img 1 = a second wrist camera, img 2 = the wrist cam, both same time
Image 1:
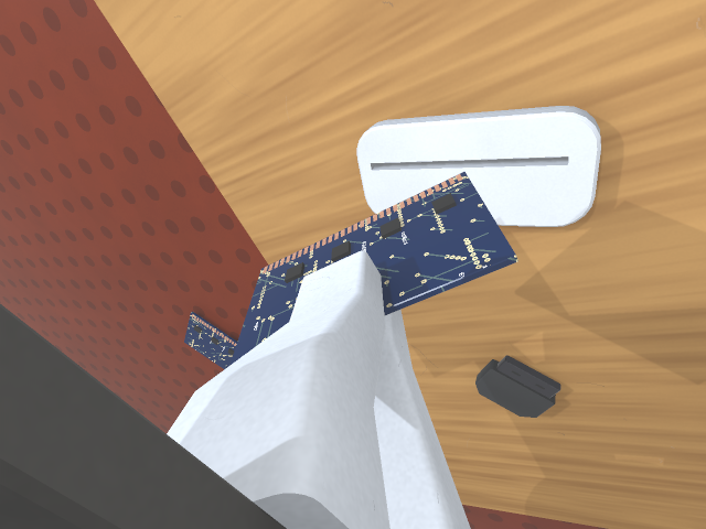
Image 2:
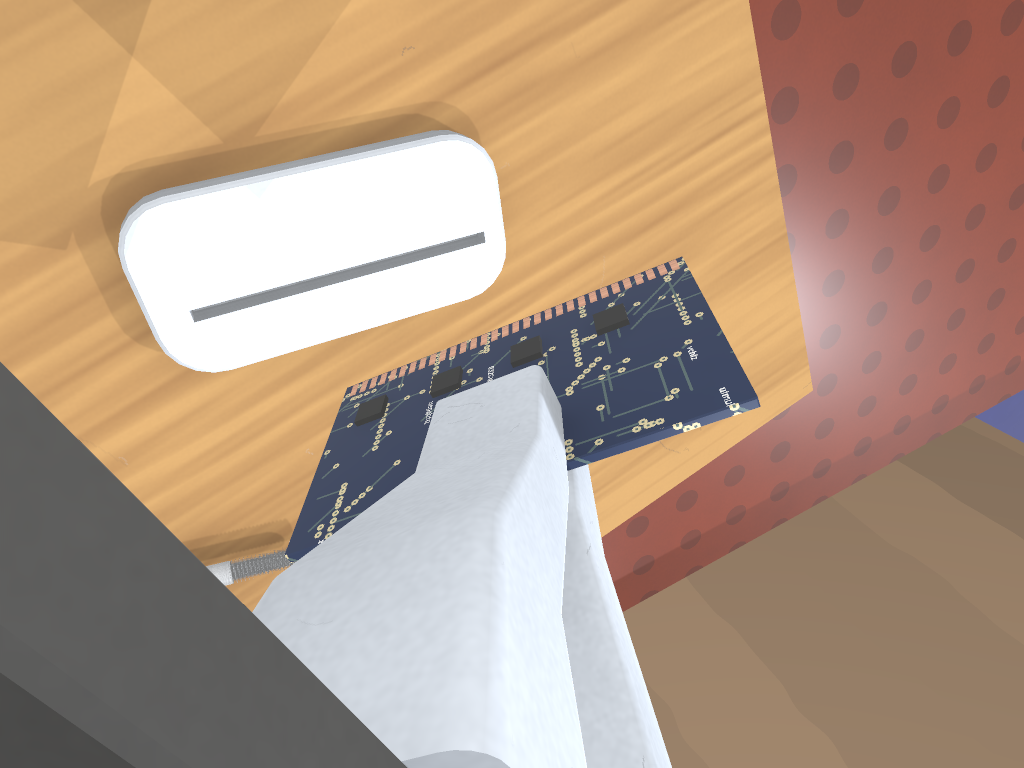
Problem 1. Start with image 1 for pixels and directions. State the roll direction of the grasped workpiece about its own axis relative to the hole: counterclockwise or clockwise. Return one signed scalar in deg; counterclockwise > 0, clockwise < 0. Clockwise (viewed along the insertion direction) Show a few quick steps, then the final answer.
Across its leading end, its midline runs from (266, 268) to (461, 175)
Matched to the hole, that would run from (252, 243) to (468, 205)
So it's rolled about 17° counterclockwise
Final answer: +17
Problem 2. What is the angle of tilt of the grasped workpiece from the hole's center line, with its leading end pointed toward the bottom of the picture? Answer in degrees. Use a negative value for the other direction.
+5
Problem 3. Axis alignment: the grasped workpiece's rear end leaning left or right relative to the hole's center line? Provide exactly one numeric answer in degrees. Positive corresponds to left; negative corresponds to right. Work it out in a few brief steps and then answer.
Leading end at (357, 225)
10 mm back along its center line: (357, 243)
If it were straight, that would be at (342, 244)
The difference has a component of 14.3 px right
At about 3.62 px/mm, that's 14.3 / 3.62 = 4.0 mm
Its rear end leans asin(4.0 / 10) = 24° that way, so its leading end points left
Final answer: -24
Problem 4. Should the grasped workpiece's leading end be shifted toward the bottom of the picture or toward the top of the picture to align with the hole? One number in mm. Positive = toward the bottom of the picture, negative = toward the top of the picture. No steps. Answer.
-3.5
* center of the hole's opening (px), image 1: (459, 164)
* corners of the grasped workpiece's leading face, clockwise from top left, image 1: (264, 266), (460, 172), (462, 178), (267, 270)
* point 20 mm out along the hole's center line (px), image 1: (445, 190)
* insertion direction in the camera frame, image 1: [0.40, -0.57, 0.72]
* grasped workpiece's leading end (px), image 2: (506, 329)
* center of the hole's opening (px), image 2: (347, 274)
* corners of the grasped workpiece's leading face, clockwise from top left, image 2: (352, 385), (675, 258), (678, 266), (357, 391)
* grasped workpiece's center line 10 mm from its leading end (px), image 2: (506, 358)
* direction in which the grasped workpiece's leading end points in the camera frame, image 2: [0.00, -0.55, 0.84]
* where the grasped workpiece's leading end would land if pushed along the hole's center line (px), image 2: (431, 254)
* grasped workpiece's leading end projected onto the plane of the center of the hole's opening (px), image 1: (404, 164)
